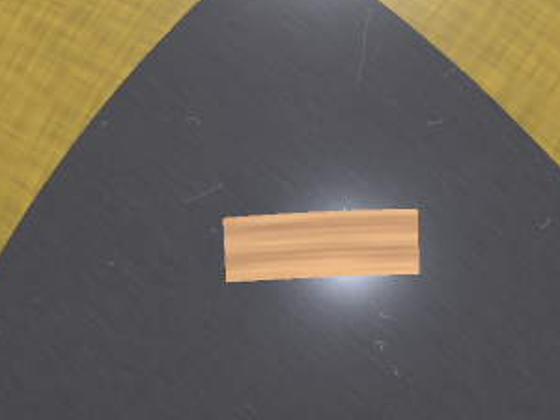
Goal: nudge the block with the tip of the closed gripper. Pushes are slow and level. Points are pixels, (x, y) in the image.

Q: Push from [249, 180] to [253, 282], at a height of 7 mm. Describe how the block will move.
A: It slides, and turns counterclockwise by about 35° (seen from above).
